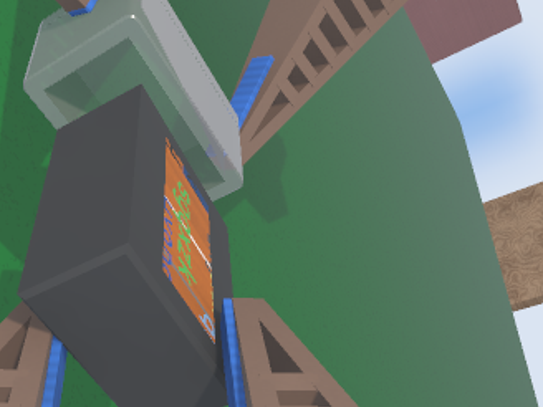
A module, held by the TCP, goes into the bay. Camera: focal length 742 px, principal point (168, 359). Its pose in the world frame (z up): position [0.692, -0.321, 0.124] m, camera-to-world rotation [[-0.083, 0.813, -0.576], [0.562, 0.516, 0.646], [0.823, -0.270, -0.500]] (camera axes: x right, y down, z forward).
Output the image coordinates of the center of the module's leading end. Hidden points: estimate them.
(146, 178)
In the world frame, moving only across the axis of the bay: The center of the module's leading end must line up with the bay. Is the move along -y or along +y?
-y
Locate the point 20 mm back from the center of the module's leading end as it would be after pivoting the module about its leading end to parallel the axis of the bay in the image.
(142, 249)
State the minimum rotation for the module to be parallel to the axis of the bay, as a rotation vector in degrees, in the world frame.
[0, 3, 3]
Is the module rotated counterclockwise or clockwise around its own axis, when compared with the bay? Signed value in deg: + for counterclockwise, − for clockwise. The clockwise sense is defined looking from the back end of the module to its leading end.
-3
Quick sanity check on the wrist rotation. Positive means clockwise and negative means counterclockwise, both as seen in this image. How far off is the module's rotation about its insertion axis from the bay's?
3°
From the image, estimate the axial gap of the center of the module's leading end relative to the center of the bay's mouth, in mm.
9.0 mm
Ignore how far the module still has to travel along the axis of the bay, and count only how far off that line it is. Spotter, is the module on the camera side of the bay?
No
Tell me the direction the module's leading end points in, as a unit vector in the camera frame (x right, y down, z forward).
[0.01, -0.70, 0.72]
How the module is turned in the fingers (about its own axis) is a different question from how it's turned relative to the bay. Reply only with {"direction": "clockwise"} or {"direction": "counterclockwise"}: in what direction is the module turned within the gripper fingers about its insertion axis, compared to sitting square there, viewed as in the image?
{"direction": "counterclockwise"}
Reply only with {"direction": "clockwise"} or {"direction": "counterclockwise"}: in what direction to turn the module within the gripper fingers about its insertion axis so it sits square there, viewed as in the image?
{"direction": "clockwise"}
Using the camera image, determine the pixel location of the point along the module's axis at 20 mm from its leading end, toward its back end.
(143, 242)
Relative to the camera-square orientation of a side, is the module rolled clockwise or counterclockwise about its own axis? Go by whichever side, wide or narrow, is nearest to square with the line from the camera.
Counterclockwise
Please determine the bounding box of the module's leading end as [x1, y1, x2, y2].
[64, 87, 221, 254]
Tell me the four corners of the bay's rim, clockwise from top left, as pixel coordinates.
(43, 90), (128, 37), (225, 181), (146, 220)
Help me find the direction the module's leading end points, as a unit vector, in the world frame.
[-0.98, 0.11, -0.16]
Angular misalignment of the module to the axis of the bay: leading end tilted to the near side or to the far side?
Far side
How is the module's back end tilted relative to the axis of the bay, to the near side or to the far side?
Near side
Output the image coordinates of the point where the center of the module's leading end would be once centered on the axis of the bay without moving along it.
(136, 165)
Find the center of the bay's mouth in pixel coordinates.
(138, 138)
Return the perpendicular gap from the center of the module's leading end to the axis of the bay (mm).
3.3 mm
